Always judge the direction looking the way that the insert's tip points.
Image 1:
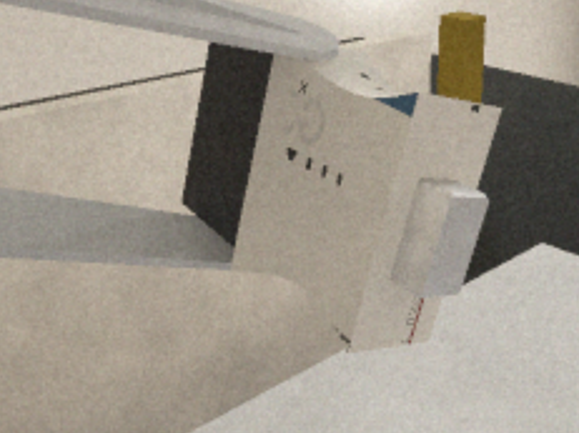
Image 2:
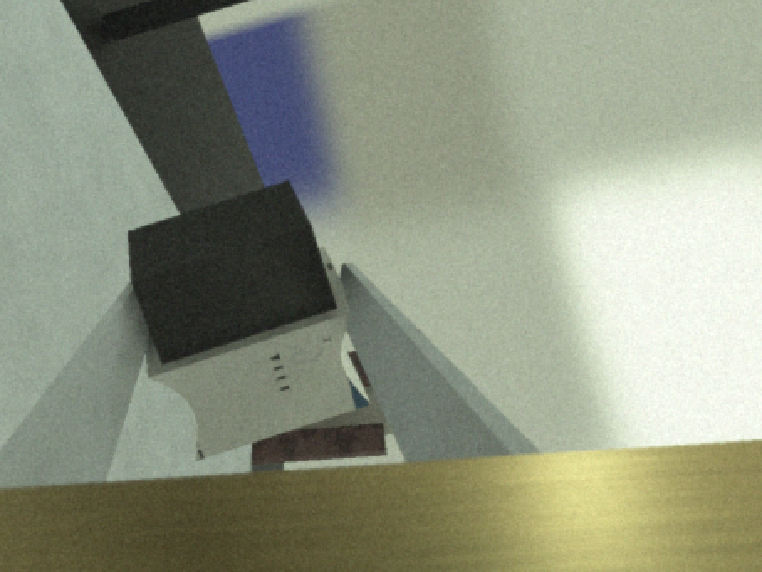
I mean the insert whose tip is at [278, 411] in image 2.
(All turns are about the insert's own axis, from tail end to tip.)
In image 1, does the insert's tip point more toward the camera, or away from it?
toward
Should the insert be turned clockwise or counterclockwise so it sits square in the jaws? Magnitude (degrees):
clockwise, 9.4°
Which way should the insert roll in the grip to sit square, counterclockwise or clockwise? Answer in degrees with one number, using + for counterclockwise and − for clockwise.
-9.4
